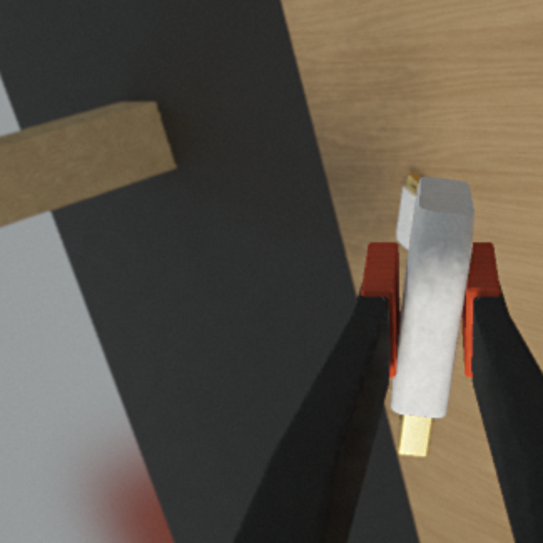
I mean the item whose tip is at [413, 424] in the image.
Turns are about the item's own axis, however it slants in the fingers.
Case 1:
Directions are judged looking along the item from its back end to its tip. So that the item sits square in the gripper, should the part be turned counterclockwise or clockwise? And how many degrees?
Clockwise, 0.5°
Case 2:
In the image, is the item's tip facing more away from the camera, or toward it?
Away
